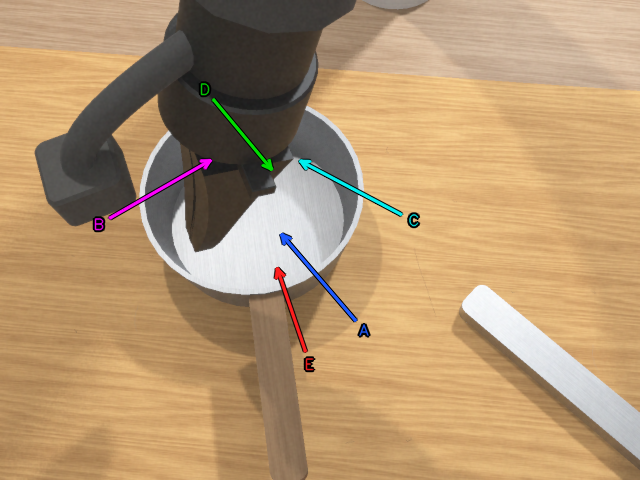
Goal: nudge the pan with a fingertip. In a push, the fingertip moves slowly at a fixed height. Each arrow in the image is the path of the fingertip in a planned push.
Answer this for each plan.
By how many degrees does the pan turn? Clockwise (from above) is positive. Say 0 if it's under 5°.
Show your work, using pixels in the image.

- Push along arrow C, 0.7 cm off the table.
Center of mass: (257, 219)
Path: (400, 214) to (300, 161)
Looking along the push, its line passes 6.2 cm right of the center of mass.
Pushing on the right turns it counterclockwise.
Answer: -24
